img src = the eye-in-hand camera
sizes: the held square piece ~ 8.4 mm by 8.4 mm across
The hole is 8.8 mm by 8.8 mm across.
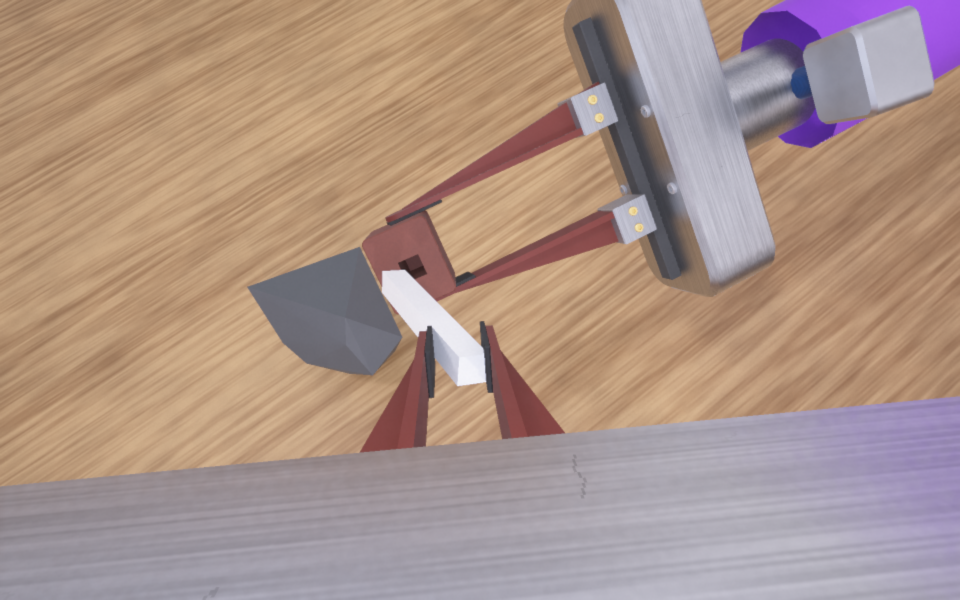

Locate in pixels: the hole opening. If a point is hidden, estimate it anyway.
(412, 268)
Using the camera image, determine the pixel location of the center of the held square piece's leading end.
(393, 281)
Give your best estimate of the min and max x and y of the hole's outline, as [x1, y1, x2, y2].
[397, 253, 427, 282]
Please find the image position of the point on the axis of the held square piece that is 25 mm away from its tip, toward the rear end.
(414, 304)
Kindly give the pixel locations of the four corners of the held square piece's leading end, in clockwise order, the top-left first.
(382, 271), (404, 269), (403, 291), (382, 292)
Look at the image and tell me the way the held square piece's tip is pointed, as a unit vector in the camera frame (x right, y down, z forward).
[-0.42, -0.33, 0.85]
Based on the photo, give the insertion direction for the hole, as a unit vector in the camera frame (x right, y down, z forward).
[-0.07, -0.23, 0.97]
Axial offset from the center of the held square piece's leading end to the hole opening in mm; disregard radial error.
Unclear from nearly end-on: probably 1 to 26 mm. A side view would help.
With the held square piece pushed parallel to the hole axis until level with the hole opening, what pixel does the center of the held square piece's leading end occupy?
(395, 275)
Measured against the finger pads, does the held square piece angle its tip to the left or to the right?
left
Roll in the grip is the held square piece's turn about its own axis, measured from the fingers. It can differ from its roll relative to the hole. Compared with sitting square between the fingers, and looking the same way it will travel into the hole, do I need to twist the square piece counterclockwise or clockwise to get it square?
counterclockwise
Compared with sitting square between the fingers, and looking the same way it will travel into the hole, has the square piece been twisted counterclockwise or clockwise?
clockwise
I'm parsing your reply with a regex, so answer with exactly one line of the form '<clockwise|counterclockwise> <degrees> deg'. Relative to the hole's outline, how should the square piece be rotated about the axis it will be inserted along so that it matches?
counterclockwise 26 deg
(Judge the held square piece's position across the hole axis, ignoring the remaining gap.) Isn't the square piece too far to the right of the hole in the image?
No
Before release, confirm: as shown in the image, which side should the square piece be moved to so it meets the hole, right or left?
Right
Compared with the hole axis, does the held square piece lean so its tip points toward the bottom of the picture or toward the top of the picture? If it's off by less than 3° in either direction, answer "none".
up
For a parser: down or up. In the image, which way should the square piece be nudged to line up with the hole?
up
